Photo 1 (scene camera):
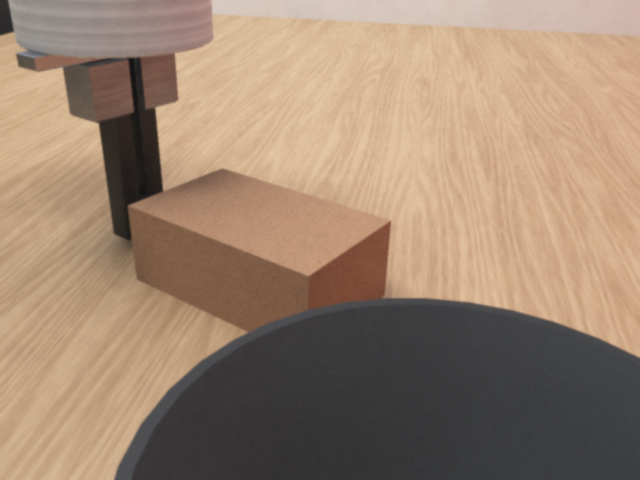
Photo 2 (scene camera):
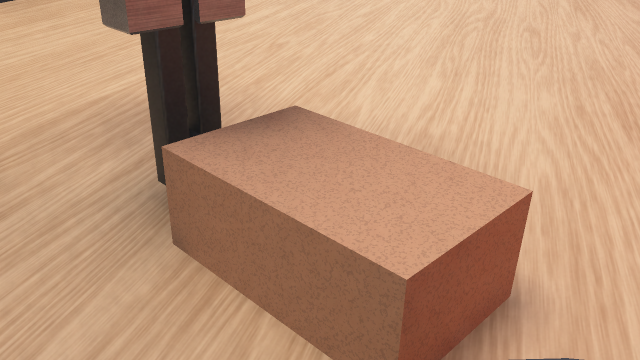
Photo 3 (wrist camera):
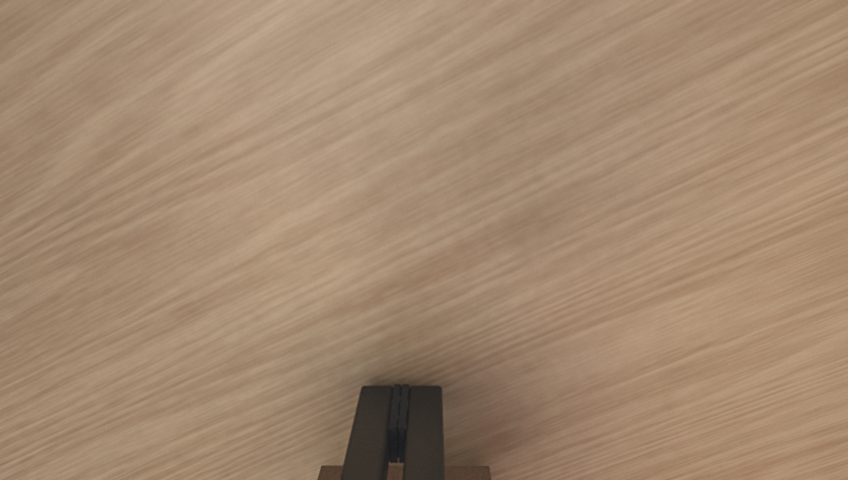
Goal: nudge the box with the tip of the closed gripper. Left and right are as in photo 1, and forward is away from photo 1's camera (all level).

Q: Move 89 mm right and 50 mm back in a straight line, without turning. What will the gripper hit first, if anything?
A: The box
